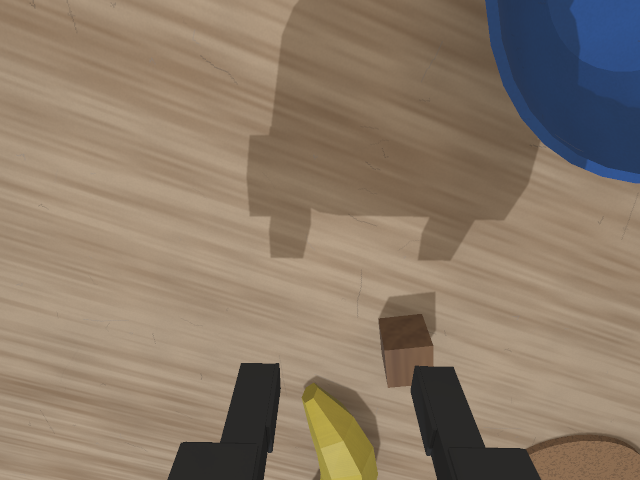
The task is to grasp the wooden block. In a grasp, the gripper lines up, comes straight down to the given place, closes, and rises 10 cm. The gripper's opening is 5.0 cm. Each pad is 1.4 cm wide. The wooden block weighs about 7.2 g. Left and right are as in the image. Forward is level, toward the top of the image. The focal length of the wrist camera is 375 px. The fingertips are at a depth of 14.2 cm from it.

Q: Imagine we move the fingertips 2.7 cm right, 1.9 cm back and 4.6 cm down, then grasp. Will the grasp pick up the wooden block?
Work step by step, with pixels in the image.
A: Open fingertips: (344, 332) and (442, 333)
Their height above the table: 0.2 cm
Way in: clear.
The fingers overlap it by 2.0 cm from their tips.
Width at the pads: 2.3 cm
Once gripped, the pads press on it head-on.
Weight: about 7.2 g
Center of mass: (405, 350), 0.3 cm horizontally from the middle of where it's gripped
The pads can hold that.
Answer: Yes
